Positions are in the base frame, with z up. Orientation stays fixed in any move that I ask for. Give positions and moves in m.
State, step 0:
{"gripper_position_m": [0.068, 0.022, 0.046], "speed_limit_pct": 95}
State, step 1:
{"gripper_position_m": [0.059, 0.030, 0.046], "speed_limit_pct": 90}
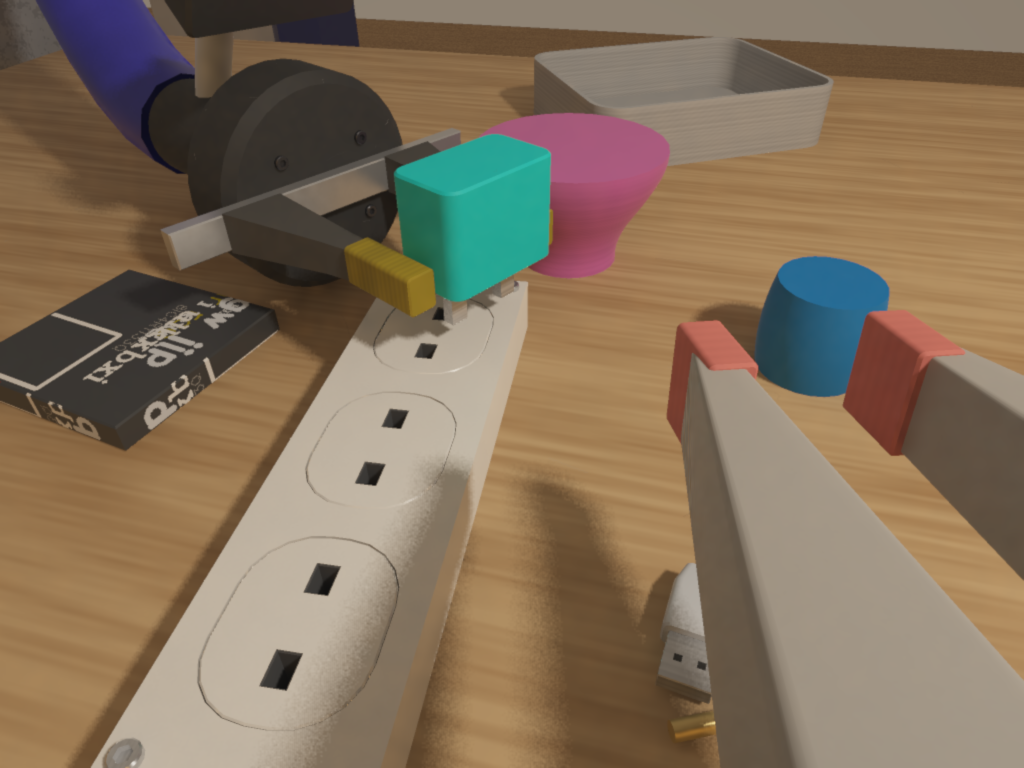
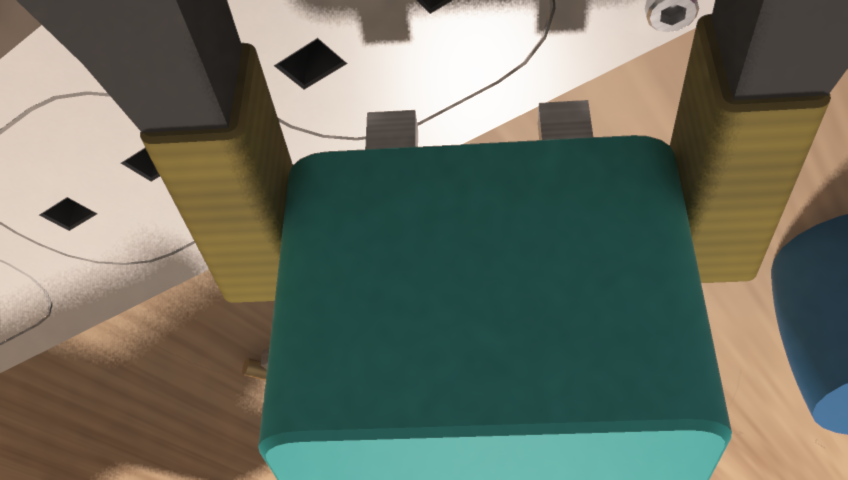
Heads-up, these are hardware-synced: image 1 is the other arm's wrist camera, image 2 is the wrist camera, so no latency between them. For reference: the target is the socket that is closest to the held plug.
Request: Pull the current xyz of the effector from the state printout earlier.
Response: [0.059, 0.030, 0.046]
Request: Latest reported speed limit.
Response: 90%
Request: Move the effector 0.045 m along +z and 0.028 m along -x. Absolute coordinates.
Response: [0.031, 0.030, 0.091]
